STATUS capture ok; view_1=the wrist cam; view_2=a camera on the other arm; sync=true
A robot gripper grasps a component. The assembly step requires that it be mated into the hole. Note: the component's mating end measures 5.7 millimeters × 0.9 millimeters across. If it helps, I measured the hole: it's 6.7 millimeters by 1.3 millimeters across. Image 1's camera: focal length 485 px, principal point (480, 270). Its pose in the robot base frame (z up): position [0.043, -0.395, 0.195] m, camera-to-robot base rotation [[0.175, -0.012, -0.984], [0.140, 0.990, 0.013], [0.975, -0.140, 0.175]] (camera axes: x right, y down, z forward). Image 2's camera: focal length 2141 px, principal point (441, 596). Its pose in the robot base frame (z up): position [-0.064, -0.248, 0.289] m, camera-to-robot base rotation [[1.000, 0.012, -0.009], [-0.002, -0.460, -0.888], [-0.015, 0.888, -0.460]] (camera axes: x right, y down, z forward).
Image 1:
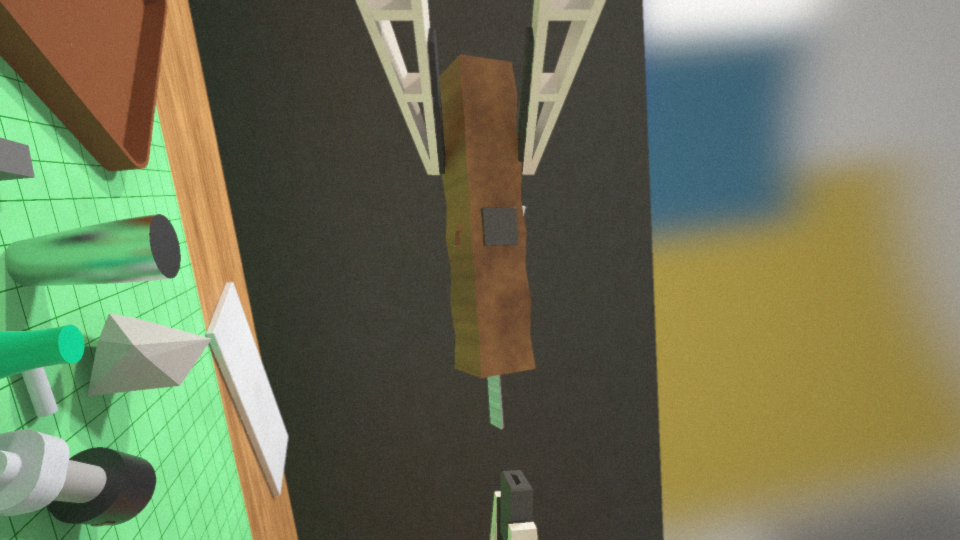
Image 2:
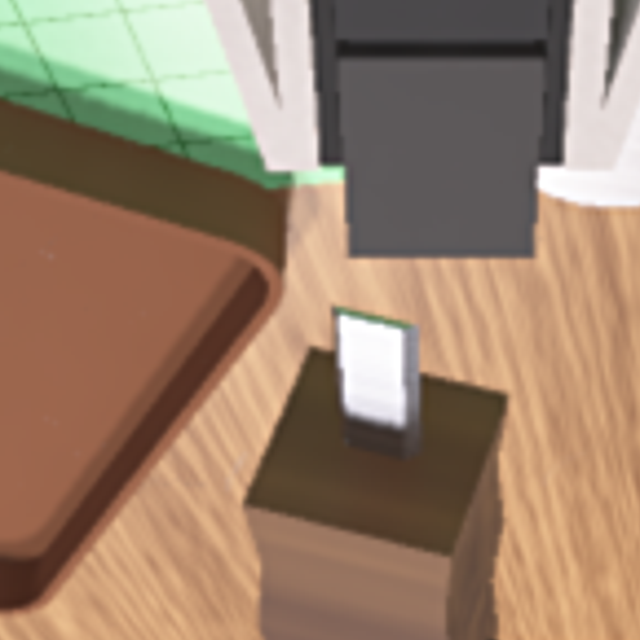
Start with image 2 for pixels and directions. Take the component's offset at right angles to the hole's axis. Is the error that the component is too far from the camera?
Yes
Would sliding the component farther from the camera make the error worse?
Yes
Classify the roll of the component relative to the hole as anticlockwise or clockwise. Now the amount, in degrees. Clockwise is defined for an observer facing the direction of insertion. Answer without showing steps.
17° anticlockwise
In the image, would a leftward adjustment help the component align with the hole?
No
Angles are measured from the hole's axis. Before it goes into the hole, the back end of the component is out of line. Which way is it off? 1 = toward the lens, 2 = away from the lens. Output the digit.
2
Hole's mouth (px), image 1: (516, 479)
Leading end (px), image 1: (497, 426)
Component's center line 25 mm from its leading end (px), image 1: (490, 319)
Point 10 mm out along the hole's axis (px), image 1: (515, 434)
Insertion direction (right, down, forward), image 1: [0.00, 1.00, -0.01]
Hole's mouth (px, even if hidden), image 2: (441, 231)
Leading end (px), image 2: (372, 319)
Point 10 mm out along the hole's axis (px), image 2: (441, 350)
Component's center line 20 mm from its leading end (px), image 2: (380, 502)
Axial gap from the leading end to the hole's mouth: 10.9 mm
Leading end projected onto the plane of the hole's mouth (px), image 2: (367, 189)
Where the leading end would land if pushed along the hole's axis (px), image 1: (497, 472)
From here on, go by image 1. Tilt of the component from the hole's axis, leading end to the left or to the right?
Right
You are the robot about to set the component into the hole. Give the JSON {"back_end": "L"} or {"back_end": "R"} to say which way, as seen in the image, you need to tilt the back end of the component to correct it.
{"back_end": "R"}
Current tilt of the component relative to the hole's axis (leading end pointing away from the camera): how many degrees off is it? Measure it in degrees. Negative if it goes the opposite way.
1
